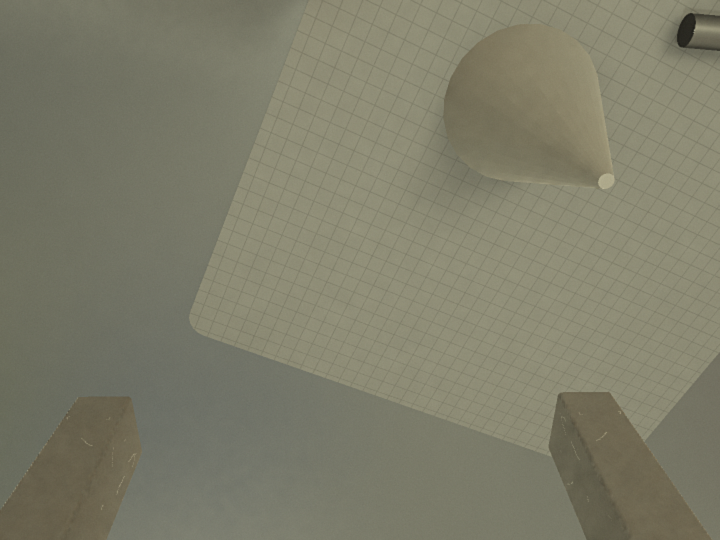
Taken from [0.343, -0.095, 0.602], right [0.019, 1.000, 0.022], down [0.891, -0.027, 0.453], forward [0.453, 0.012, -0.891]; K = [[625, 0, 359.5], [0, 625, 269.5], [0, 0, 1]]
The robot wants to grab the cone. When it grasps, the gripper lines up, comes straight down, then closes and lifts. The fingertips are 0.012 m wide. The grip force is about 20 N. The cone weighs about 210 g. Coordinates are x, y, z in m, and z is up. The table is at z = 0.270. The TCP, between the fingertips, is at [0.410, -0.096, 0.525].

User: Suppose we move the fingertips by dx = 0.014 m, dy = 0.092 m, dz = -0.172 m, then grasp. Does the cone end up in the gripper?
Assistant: Yes.

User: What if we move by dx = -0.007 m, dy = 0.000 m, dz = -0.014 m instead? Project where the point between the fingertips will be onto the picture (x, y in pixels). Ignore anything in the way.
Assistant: [345, 336]

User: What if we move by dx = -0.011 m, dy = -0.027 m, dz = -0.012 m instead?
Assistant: [182, 331]
